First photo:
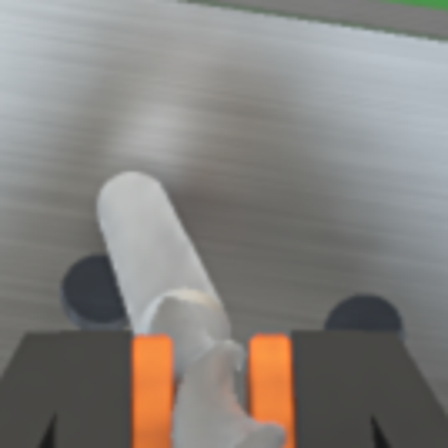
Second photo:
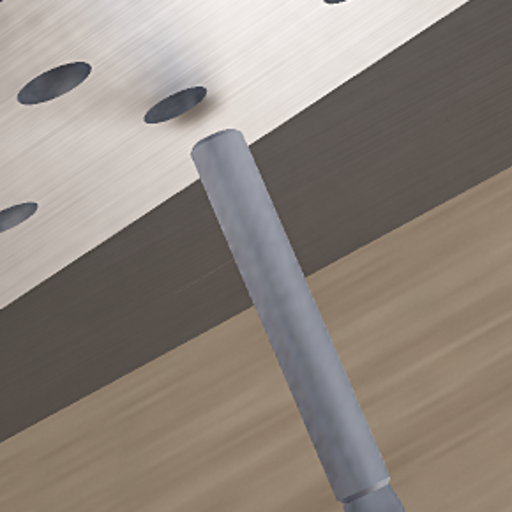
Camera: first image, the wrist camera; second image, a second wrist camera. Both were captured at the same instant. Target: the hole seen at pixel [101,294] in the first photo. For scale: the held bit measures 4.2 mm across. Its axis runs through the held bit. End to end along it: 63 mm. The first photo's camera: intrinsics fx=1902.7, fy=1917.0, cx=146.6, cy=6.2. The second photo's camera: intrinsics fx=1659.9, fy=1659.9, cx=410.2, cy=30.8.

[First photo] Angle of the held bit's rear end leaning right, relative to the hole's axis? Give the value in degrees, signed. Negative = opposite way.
6
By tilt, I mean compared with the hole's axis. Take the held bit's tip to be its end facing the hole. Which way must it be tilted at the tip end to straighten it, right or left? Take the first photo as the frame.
right
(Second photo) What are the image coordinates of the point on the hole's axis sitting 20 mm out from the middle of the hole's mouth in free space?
(301, 353)
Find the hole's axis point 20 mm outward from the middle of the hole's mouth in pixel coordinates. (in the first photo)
(89, 410)
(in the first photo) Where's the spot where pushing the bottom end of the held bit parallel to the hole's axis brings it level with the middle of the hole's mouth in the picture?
(132, 198)
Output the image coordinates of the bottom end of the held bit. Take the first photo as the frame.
(131, 205)
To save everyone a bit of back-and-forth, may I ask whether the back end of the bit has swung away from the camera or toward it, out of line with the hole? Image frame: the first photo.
Toward
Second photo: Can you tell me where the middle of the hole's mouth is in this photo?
(175, 105)
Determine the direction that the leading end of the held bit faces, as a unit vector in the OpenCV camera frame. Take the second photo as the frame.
[-0.41, -0.89, 0.22]
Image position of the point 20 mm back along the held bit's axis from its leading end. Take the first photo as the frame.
(166, 291)
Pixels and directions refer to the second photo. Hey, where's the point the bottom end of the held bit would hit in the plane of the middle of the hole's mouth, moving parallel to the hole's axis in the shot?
(204, 118)
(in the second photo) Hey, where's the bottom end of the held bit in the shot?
(214, 138)
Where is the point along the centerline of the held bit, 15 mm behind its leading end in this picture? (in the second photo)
(293, 323)
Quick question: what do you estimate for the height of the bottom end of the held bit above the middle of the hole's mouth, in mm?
2
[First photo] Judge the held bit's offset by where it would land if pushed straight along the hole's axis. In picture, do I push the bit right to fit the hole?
No
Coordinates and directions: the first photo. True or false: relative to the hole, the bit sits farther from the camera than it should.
False
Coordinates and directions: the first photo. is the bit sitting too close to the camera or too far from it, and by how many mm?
too close to the camera, 6 mm
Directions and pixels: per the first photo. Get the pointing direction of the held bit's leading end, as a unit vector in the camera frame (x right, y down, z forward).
[-0.09, -0.10, 0.99]
